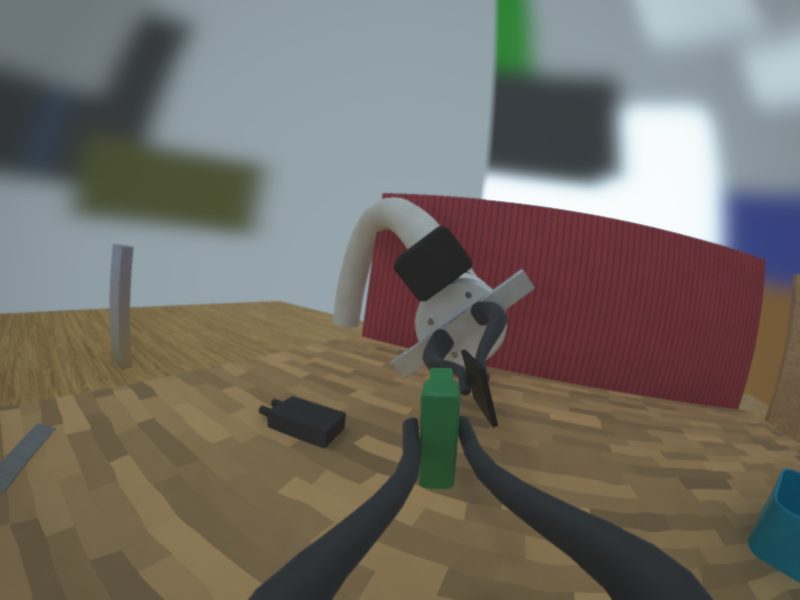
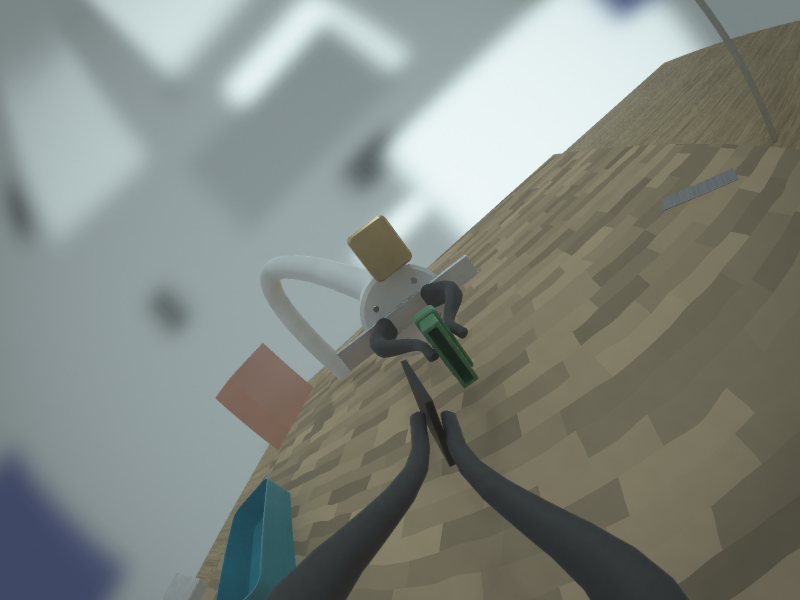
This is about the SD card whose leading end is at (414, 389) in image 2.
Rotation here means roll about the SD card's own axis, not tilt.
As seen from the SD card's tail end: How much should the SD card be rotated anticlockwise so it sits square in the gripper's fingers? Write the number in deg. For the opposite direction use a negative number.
-20

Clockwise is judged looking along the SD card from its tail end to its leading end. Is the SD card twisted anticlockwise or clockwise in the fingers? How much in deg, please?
20 deg anticlockwise

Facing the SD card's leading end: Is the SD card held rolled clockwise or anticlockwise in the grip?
clockwise

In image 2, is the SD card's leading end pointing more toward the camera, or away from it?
away
